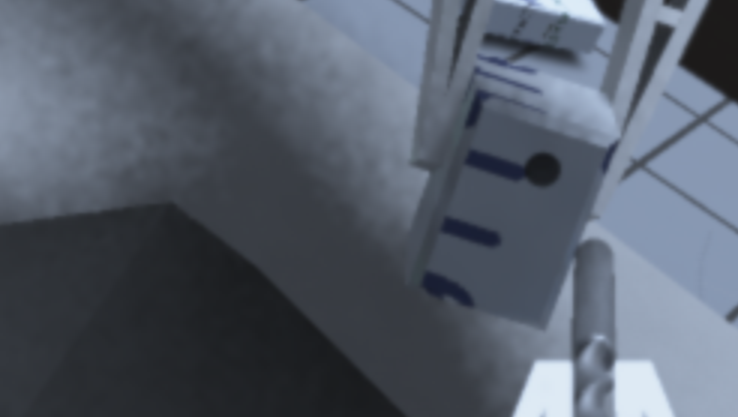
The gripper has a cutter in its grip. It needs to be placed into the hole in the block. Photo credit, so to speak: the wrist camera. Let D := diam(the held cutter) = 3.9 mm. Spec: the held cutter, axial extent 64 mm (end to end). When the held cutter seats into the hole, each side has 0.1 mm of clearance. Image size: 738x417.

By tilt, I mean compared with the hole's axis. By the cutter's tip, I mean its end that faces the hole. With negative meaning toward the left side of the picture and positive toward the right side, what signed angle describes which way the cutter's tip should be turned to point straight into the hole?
-3.8°
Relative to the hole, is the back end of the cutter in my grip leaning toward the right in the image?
No
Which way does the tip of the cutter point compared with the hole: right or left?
Right
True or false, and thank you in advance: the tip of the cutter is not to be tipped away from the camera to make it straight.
True
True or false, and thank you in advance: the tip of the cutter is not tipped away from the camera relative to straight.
False
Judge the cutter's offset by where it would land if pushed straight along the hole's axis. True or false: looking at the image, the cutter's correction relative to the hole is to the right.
False
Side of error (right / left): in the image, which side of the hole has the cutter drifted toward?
Right
